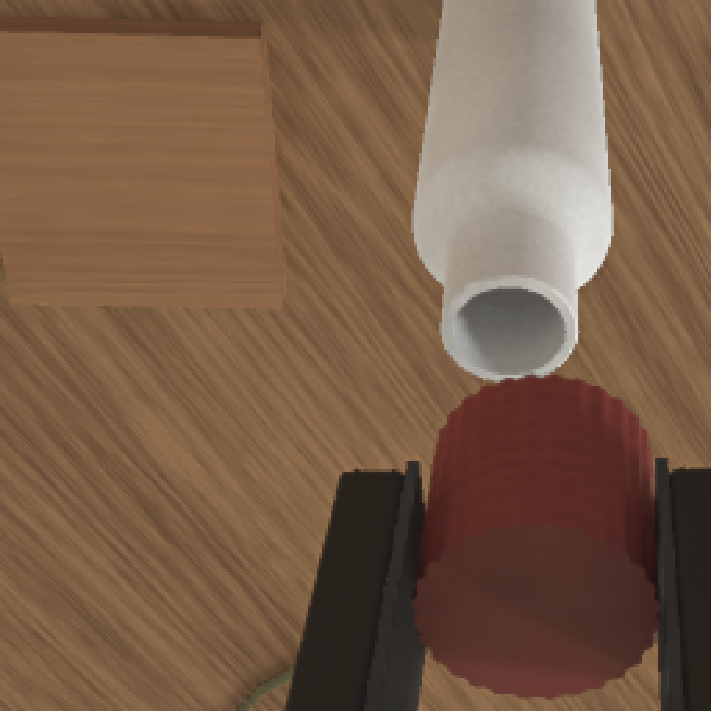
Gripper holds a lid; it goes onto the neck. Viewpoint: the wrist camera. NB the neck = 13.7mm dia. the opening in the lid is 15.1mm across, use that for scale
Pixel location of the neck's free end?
(509, 331)
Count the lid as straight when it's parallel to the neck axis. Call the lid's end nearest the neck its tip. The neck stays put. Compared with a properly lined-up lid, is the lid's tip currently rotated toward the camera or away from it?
The tip is rotated 2° away from the camera.
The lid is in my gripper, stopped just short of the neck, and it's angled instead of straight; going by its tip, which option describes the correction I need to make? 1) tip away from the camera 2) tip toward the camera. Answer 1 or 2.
2
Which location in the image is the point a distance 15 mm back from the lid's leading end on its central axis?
(537, 588)
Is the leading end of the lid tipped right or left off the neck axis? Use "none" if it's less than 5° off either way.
none
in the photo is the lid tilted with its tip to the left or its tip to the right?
right
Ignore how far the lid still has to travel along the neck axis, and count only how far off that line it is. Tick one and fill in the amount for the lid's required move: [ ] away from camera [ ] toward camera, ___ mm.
Toward camera, 5.3 mm
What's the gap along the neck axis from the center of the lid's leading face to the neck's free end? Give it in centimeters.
1.17 cm
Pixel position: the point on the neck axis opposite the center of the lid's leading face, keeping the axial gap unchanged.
(506, 416)
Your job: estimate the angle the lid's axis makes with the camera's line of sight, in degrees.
43°
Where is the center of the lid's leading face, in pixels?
(543, 459)
